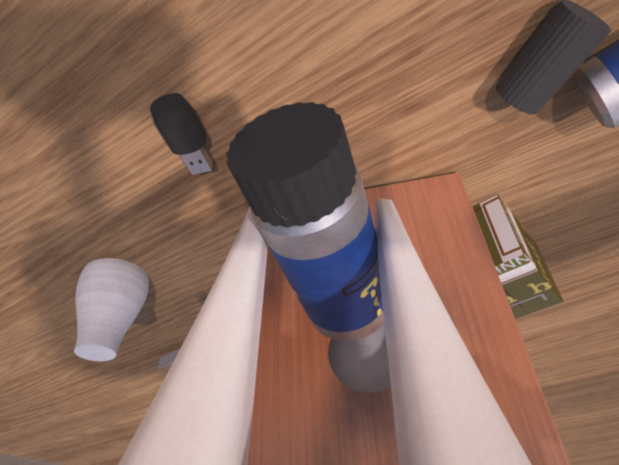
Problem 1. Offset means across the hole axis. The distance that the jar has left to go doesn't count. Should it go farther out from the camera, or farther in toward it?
Farther in toward the camera, 2.2 mm.
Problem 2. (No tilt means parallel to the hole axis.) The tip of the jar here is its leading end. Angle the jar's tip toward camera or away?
away
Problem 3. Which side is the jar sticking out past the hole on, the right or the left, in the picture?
left
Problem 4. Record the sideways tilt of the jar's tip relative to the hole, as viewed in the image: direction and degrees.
Right, 4°
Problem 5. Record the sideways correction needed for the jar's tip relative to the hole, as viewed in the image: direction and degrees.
Left, 4°
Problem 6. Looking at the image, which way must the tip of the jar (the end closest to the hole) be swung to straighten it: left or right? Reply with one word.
left
